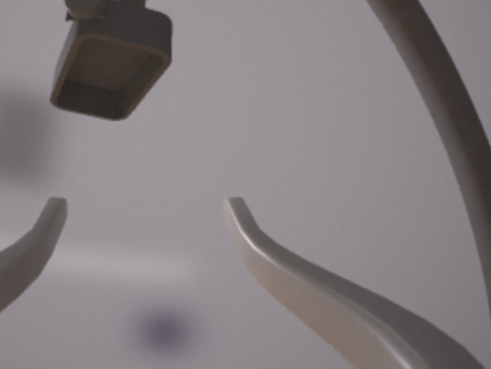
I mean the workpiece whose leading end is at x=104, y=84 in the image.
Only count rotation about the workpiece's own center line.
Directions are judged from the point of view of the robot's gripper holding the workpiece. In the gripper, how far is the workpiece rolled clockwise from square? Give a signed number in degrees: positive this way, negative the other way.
-29
